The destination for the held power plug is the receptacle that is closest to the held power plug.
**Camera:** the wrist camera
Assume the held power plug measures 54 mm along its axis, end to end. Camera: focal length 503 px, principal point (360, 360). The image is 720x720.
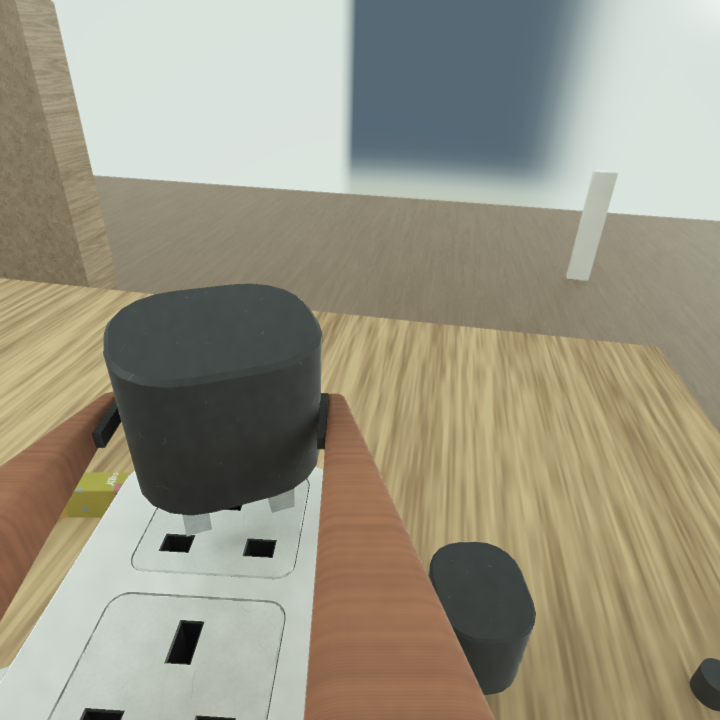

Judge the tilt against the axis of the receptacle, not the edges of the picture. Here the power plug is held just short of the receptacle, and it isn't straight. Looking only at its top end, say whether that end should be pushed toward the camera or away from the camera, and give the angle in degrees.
Away from the camera, 4°
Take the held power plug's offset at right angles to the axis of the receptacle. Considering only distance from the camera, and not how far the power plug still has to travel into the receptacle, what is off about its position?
It is too far from the camera
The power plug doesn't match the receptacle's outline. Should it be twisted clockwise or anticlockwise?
clockwise
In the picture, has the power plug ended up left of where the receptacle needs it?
No
